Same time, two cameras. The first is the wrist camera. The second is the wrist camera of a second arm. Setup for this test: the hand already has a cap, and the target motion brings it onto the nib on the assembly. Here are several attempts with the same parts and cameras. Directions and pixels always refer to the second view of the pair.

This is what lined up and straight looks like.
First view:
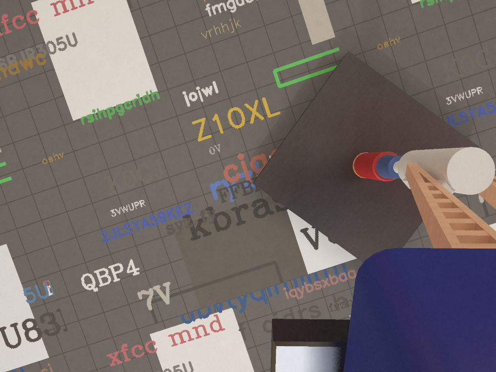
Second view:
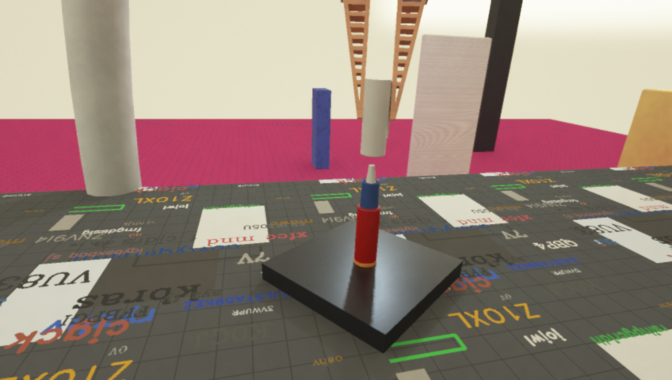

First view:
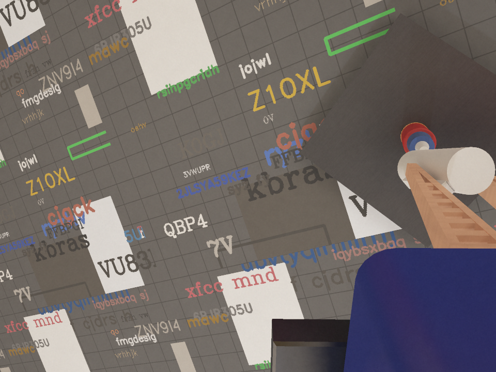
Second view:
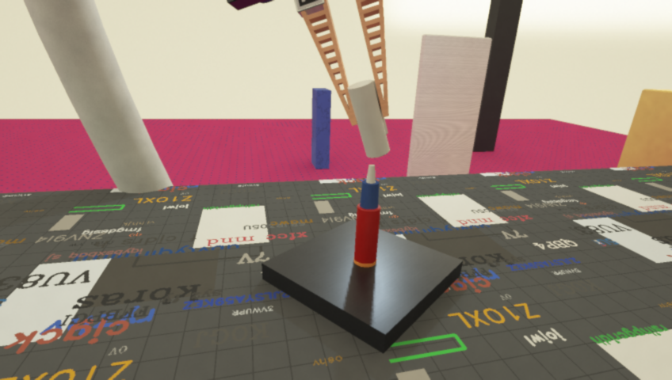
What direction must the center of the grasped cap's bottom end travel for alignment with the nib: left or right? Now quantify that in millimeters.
left, 3.3 mm
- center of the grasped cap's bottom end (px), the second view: [378, 152]

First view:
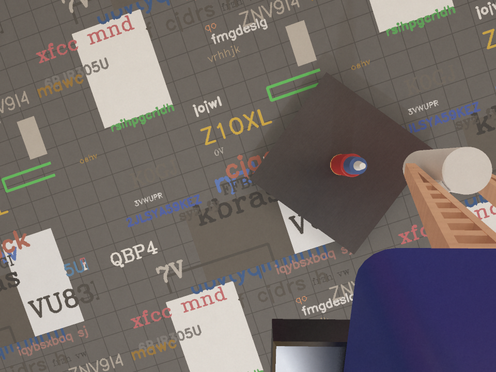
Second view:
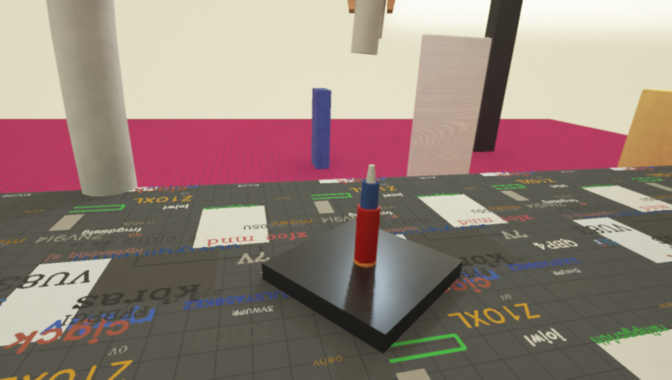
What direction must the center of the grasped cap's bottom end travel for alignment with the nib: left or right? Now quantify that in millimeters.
right, 9.0 mm
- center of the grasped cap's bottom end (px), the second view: [363, 53]

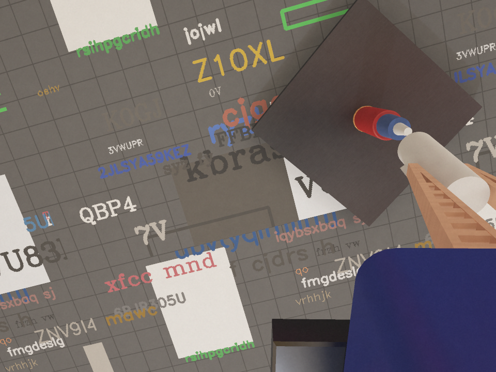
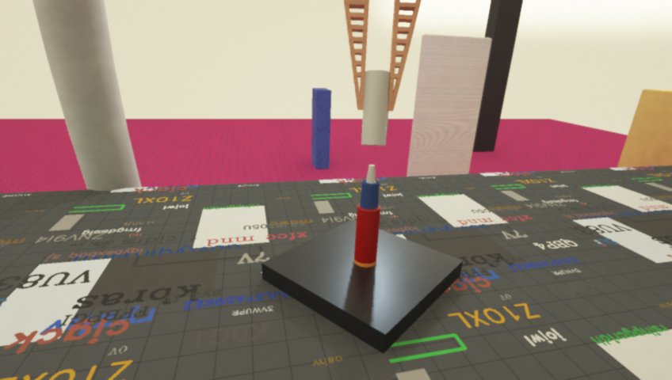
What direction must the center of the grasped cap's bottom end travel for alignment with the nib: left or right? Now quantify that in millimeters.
0.0 mm
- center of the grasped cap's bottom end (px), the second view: [373, 145]

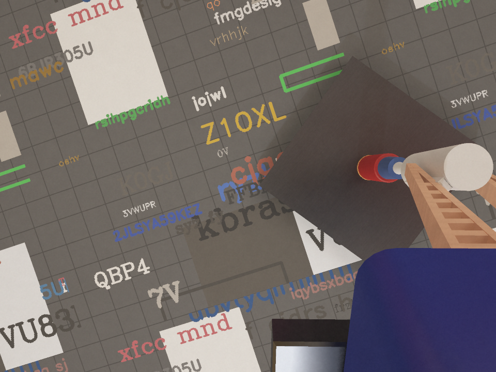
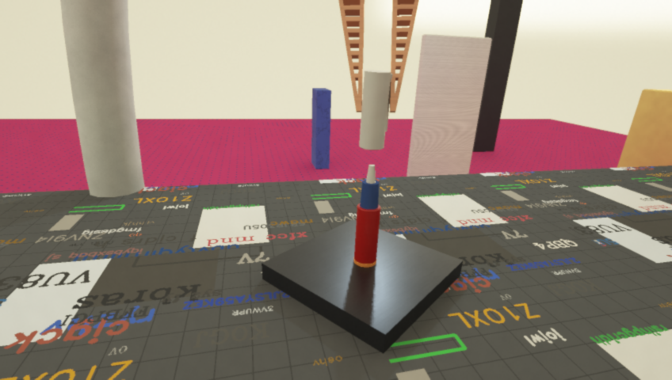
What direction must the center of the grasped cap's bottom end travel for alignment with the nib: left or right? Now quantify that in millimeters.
right, 1.1 mm
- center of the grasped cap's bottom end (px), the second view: [371, 146]
